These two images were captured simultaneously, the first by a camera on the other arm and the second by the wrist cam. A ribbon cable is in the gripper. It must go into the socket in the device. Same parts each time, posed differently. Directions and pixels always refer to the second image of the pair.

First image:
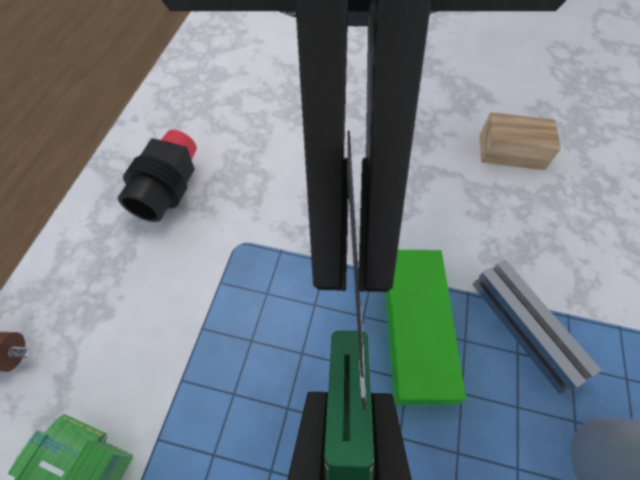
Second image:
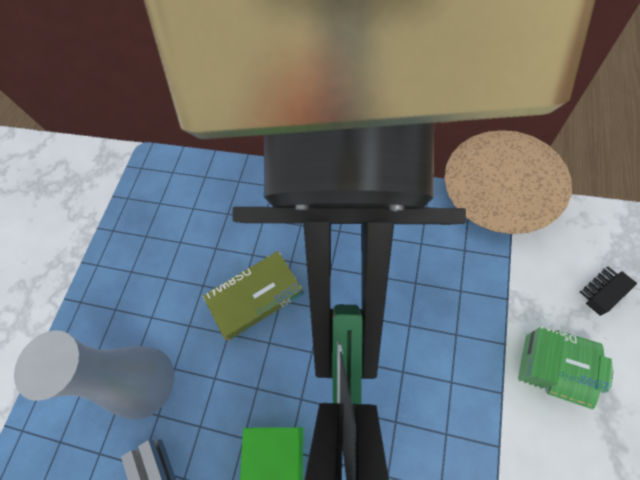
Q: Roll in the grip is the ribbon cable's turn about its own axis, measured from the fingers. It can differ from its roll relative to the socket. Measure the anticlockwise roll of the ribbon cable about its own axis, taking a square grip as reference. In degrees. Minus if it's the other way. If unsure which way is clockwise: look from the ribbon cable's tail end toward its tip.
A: 0
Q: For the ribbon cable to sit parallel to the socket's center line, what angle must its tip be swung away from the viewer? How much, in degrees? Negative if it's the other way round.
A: 1
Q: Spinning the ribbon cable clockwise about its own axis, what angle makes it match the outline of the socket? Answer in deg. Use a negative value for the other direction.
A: 0
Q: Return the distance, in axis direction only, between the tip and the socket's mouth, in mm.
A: 10.0

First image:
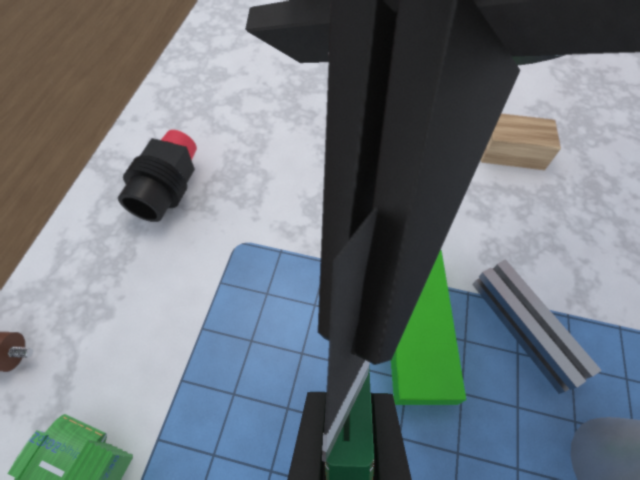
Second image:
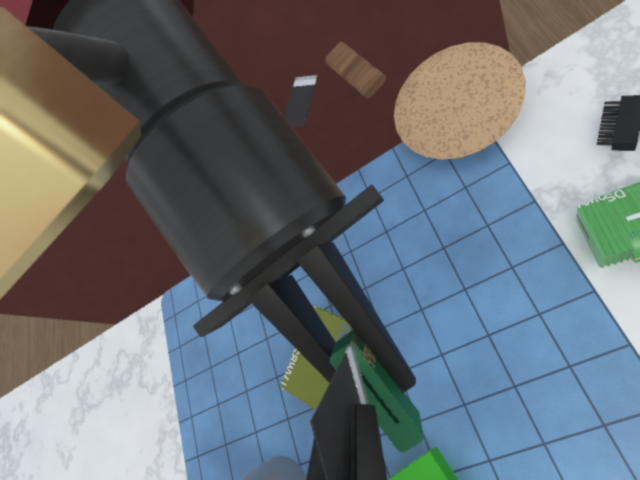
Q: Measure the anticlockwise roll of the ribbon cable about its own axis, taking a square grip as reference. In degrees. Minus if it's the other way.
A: 16
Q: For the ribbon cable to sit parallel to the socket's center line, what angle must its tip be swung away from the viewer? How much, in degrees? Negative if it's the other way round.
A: 1
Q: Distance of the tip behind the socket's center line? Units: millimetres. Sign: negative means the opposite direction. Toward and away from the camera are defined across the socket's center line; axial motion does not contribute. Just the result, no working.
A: -5.1
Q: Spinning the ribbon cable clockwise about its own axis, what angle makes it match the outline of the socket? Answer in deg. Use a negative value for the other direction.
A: -22
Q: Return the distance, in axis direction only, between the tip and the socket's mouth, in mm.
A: 1.5

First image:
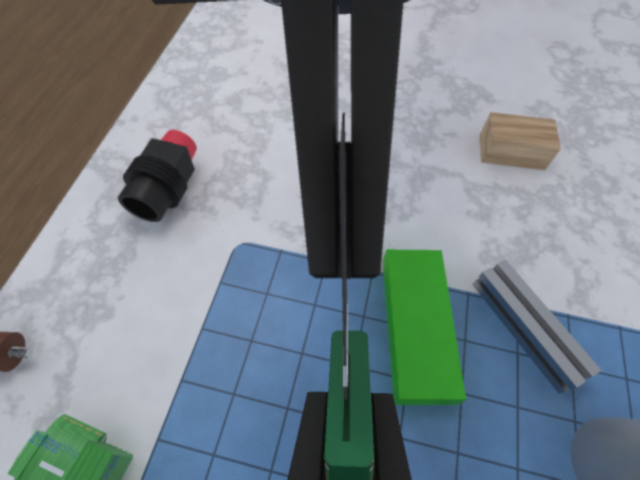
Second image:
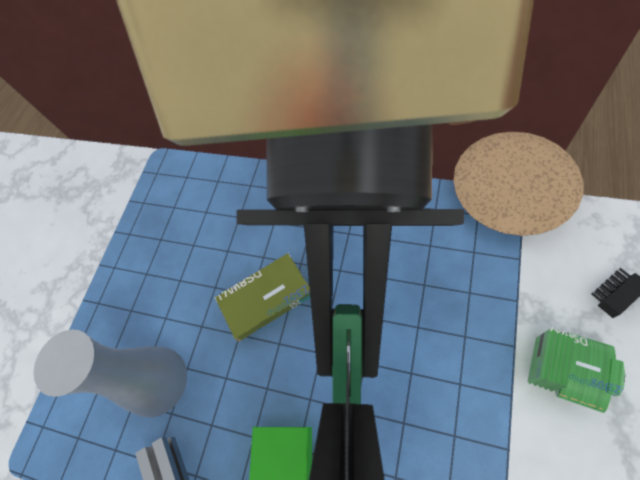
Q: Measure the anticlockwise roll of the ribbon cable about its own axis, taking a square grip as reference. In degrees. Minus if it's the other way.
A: 0
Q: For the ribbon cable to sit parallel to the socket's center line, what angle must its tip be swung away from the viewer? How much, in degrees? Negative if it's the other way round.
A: 0
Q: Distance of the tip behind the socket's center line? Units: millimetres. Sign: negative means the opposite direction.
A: 0.0
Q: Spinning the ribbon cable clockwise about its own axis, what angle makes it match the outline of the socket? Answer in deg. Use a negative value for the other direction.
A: 0
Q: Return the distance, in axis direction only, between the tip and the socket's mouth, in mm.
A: 13.6

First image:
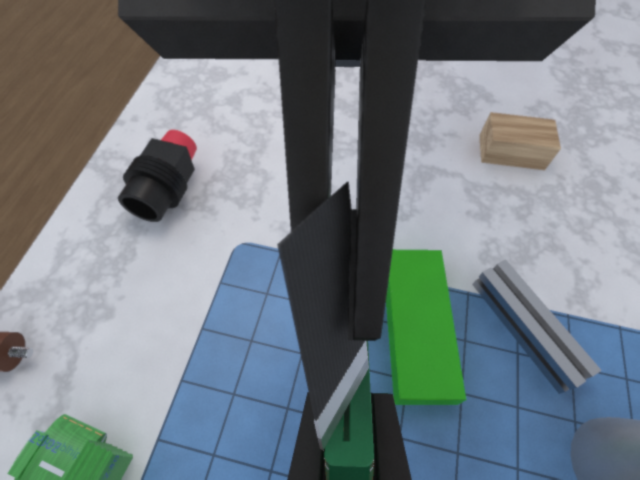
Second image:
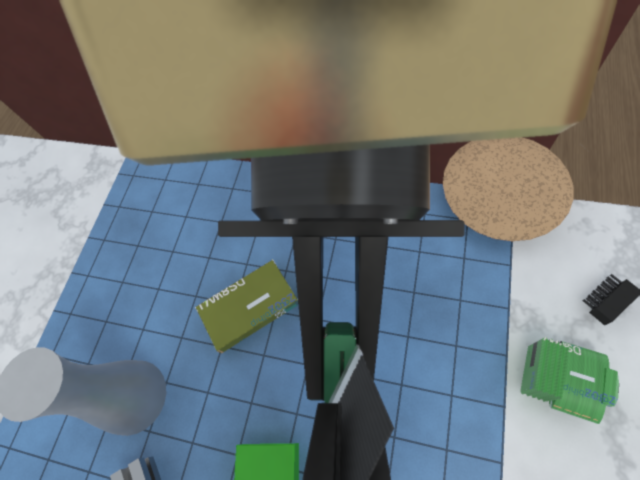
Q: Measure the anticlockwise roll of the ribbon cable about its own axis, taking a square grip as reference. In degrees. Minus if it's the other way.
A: -25
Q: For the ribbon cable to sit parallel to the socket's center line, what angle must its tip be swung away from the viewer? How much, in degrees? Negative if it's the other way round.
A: 0
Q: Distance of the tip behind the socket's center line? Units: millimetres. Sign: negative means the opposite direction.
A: -4.0
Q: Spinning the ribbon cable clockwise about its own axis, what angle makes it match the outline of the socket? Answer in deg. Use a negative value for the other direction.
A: -25
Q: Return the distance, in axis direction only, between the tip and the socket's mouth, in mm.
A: 0.6
